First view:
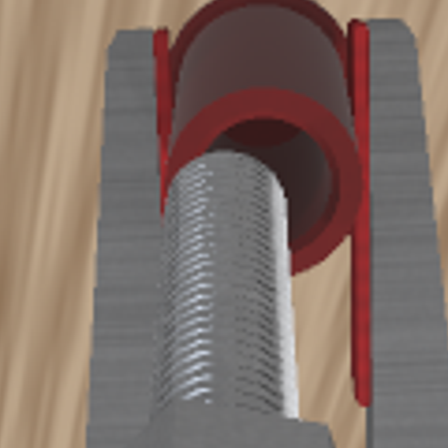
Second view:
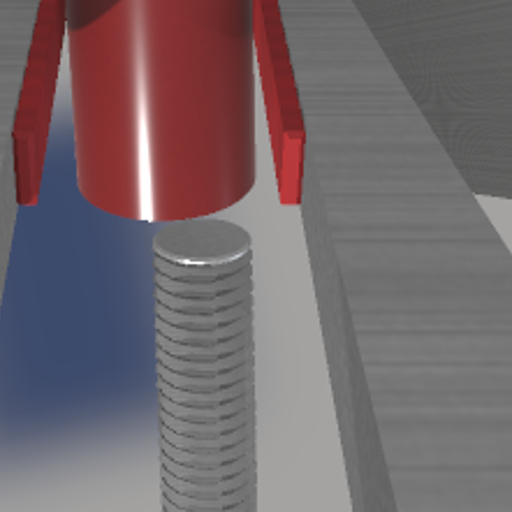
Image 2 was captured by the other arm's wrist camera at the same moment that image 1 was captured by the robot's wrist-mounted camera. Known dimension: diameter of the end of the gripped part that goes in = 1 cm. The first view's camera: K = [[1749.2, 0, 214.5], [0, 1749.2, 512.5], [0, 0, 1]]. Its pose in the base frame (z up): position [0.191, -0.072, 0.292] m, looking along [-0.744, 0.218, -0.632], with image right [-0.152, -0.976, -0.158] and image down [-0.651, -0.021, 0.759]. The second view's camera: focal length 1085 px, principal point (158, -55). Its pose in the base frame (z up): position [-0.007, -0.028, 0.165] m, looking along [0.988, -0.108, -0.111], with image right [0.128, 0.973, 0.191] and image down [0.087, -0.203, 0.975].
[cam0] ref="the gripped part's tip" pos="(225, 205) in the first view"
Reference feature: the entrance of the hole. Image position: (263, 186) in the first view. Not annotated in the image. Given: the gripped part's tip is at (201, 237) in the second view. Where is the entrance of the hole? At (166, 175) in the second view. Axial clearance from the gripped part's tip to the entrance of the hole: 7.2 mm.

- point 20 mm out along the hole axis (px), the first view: (266, 266)
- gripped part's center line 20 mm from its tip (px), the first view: (224, 321)
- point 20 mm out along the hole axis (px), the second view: (173, 355)
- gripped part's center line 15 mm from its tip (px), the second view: (205, 379)
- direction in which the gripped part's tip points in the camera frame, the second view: [-0.03, -0.99, -0.16]
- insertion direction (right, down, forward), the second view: [-0.04, -0.96, -0.27]
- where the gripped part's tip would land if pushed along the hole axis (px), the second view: (199, 170)
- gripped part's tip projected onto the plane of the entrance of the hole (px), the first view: (226, 178)
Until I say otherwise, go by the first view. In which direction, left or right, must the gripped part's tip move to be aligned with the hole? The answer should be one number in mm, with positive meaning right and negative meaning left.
3.2
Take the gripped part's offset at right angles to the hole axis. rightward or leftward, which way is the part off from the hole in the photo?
leftward
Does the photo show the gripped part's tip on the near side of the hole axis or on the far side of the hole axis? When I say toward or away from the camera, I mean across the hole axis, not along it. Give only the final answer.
near side
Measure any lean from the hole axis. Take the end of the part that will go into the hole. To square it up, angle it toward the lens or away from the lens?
Away from the lens
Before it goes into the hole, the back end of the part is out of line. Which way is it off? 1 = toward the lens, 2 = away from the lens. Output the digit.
2
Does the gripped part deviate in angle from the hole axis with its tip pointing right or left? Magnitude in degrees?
1° left
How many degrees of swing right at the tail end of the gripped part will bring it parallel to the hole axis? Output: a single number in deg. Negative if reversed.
-1
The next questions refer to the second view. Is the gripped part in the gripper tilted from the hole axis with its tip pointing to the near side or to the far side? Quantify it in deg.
7° to the far side
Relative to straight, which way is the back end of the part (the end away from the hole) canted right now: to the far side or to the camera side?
Camera side
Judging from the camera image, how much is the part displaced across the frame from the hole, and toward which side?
3.2 mm toward the right
